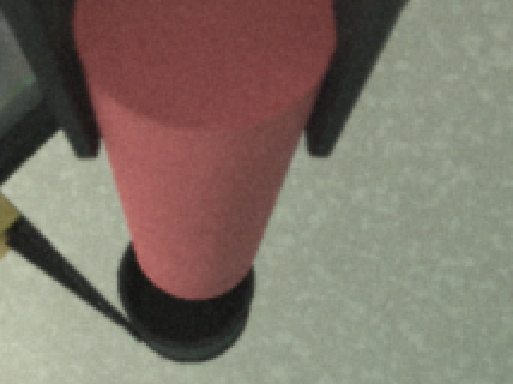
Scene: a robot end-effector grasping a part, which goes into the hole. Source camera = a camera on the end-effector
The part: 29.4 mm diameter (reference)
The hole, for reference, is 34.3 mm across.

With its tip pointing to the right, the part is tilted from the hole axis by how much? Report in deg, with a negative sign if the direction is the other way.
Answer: -1
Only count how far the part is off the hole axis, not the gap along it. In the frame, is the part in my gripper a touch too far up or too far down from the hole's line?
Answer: up
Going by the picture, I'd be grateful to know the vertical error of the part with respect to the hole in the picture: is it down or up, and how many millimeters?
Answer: Up, 5 mm
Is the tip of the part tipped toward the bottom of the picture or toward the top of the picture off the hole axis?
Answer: Down
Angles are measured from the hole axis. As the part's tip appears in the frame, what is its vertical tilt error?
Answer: Tip tilted down
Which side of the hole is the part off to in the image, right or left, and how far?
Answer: Right, 3 mm
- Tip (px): (196, 238)
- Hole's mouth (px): (186, 280)
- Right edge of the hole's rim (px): (248, 280)
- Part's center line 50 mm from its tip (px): (199, 153)
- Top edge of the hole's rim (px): (186, 219)
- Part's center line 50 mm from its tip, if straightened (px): (192, 165)
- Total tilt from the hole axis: 3 degrees
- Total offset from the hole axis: 0.006 m
